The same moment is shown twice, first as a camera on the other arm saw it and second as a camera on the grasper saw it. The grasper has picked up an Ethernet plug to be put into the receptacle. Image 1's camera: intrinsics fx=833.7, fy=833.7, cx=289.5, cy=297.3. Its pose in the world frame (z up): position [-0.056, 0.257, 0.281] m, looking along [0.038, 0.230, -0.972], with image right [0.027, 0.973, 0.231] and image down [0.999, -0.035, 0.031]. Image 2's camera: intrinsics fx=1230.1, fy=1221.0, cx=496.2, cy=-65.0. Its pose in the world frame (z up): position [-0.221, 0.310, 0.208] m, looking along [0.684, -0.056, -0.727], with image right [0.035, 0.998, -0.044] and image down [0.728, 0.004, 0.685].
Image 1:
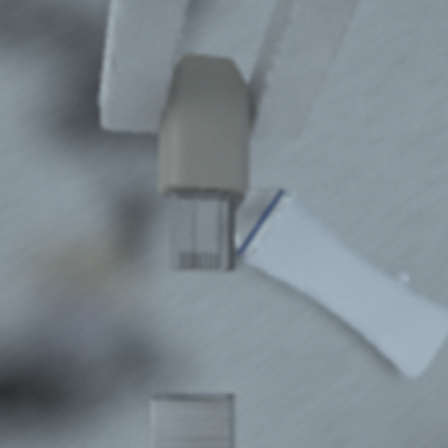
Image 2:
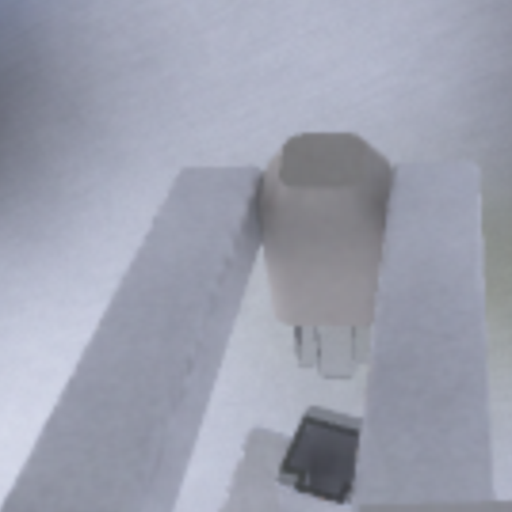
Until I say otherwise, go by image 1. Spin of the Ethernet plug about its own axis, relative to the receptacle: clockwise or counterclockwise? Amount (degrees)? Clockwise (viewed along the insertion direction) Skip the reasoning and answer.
18° counterclockwise
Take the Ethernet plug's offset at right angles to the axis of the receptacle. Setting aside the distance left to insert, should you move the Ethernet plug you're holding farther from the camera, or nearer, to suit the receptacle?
Nearer
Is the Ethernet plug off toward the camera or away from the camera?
away from the camera
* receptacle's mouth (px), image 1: (194, 395)
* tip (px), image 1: (201, 271)
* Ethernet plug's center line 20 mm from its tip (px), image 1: (203, 169)
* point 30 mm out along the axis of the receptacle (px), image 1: (195, 236)
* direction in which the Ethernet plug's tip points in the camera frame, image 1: [-0.01, 1.00, -0.05]
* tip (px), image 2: (340, 345)
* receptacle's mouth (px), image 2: (335, 455)
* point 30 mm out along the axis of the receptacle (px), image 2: (320, 346)
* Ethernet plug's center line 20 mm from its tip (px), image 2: (332, 262)
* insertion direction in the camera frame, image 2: [-0.02, 0.78, 0.63]
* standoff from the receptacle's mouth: 0.024 m
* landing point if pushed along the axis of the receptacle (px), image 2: (350, 430)
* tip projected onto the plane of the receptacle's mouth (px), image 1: (201, 394)
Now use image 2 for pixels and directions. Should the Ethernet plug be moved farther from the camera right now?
No
